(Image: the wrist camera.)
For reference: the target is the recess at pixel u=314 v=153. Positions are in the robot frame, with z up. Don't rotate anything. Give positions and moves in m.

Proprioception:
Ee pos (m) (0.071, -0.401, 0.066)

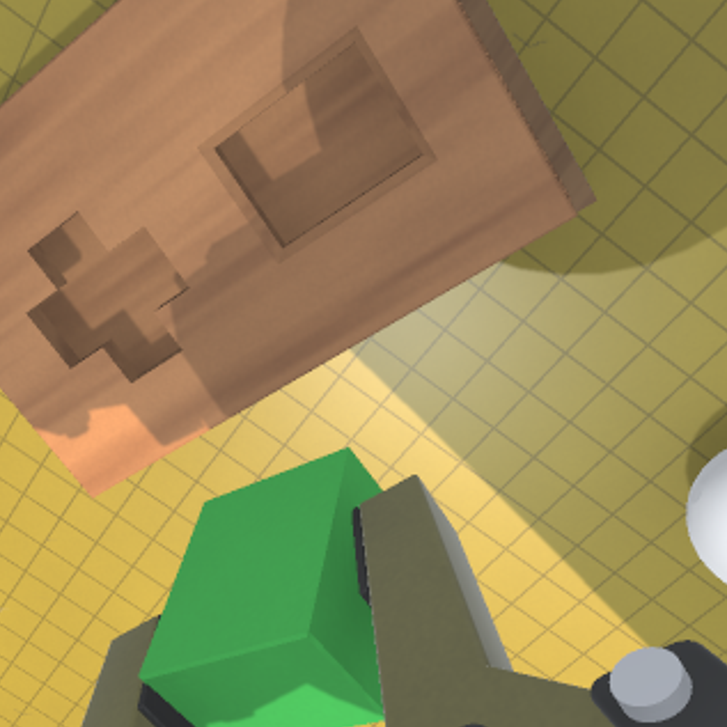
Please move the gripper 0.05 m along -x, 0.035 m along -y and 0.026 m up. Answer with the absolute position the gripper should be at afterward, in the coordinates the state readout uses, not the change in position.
(0.021, -0.436, 0.092)
